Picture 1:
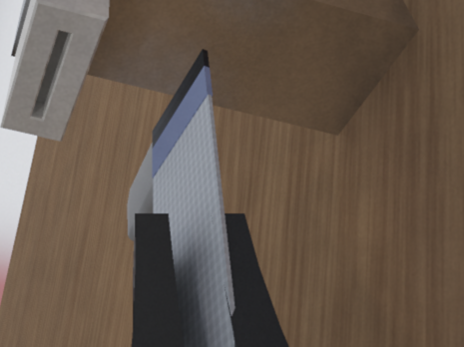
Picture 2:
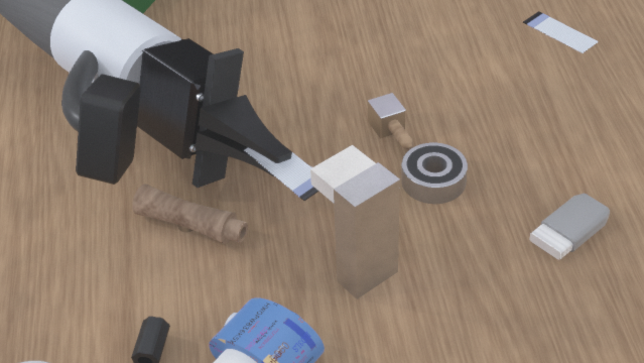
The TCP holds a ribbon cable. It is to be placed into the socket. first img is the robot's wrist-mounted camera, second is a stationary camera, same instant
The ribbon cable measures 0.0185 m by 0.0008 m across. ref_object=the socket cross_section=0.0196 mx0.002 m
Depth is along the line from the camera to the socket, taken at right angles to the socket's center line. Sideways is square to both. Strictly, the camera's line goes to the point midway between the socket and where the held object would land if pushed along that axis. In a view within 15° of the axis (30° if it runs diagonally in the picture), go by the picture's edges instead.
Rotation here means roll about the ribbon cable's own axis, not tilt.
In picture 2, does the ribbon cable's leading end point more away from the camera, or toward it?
toward
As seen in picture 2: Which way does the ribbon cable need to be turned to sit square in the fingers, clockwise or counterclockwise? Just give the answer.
clockwise
